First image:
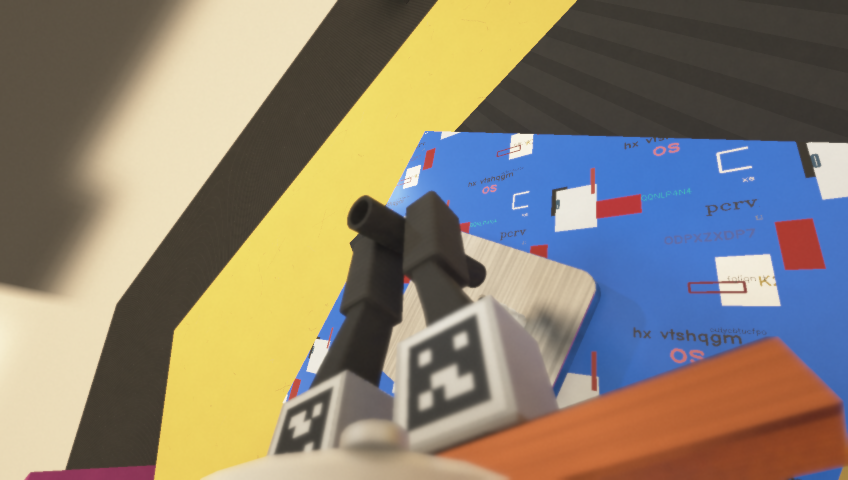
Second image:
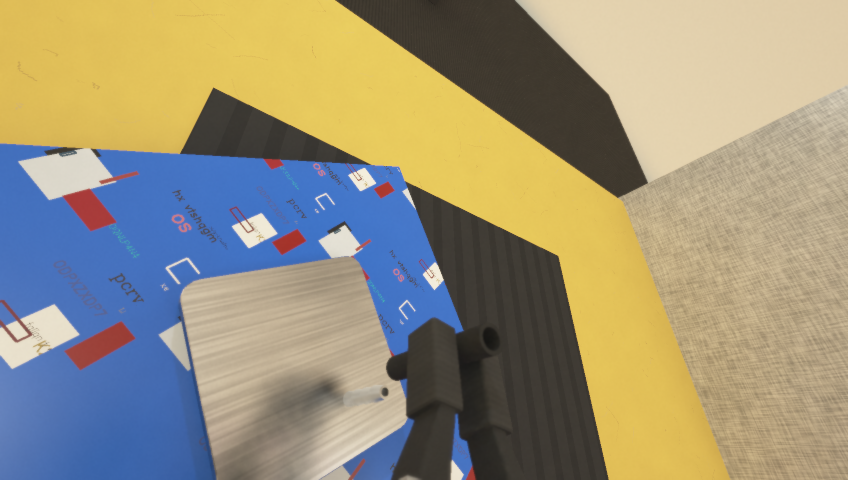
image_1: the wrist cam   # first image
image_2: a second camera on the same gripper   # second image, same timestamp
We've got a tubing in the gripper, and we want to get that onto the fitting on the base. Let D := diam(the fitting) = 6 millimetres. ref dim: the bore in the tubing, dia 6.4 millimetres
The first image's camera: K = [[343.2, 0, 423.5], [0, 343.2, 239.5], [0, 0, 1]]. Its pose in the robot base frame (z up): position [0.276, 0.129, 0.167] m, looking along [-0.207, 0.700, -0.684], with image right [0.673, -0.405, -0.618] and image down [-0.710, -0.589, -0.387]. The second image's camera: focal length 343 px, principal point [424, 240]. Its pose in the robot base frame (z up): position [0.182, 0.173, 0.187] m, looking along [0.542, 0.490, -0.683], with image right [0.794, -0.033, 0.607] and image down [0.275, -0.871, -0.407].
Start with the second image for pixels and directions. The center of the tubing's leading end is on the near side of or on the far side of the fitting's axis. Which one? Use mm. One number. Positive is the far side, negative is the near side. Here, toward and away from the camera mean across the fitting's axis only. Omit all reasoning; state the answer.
5.6
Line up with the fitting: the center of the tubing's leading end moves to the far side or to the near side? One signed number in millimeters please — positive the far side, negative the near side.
-5.6
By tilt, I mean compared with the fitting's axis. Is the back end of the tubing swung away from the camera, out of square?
No
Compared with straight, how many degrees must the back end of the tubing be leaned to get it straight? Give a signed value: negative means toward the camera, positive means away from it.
+2°
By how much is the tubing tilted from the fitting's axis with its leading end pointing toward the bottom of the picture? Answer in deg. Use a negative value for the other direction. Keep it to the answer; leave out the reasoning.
1
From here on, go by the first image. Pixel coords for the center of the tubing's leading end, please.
[475, 275]
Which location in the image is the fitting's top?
[481, 301]
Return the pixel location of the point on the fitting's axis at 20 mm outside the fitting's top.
[445, 282]
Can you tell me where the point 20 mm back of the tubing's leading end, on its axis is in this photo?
[437, 254]
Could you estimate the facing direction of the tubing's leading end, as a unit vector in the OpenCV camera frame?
[0.64, 0.37, 0.67]
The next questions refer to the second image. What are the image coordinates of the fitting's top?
[385, 392]
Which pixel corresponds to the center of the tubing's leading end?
[396, 368]
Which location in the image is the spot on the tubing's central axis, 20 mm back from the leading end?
[427, 358]
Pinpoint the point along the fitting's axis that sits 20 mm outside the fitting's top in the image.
[418, 385]
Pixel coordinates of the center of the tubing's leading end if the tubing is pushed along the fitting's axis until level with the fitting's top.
[394, 368]
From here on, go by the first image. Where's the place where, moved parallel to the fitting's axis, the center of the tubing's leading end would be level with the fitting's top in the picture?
[476, 276]
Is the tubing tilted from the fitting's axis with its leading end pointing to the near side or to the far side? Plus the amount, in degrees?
Near side, 1°
